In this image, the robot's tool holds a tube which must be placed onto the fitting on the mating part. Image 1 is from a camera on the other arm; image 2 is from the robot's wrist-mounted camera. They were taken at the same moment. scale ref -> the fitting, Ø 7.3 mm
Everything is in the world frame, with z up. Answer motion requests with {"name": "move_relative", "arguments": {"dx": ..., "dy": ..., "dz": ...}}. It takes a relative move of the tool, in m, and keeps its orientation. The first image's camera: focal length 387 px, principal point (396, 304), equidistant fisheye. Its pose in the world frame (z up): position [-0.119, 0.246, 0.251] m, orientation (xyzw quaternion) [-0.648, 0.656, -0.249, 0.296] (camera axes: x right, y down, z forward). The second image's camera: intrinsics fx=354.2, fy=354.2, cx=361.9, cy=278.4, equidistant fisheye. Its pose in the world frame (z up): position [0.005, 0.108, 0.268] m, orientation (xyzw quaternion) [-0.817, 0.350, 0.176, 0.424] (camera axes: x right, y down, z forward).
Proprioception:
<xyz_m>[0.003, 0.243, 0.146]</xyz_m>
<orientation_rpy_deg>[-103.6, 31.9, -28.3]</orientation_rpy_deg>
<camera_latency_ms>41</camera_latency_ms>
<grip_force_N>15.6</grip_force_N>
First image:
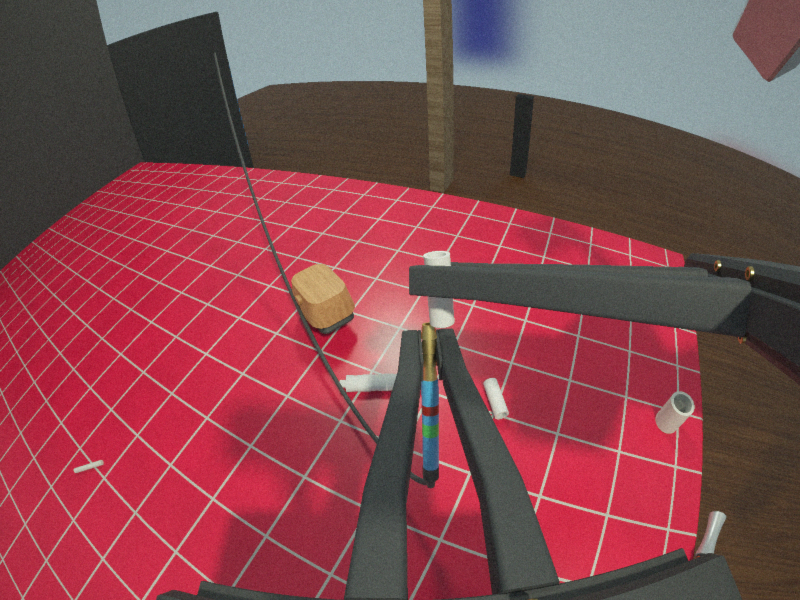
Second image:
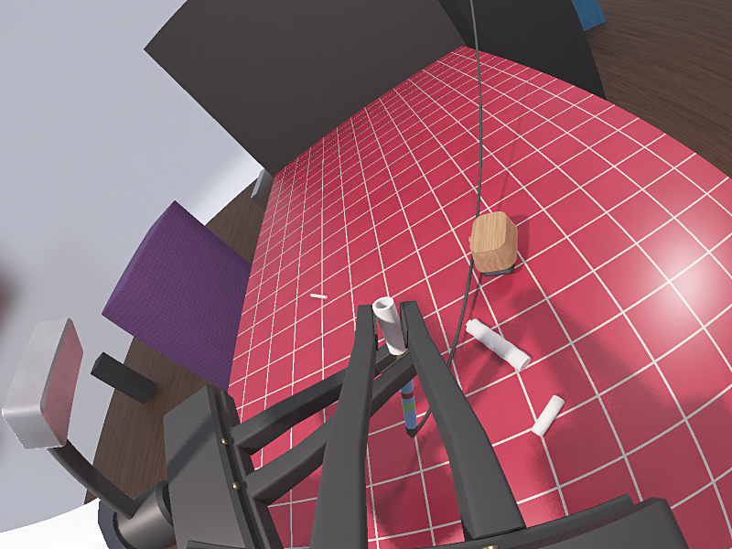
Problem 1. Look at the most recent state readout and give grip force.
15.6 N
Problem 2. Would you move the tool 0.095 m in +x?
{"name": "move_relative", "arguments": {"dx": 0.095, "dy": 0.000, "dz": 0.000}}
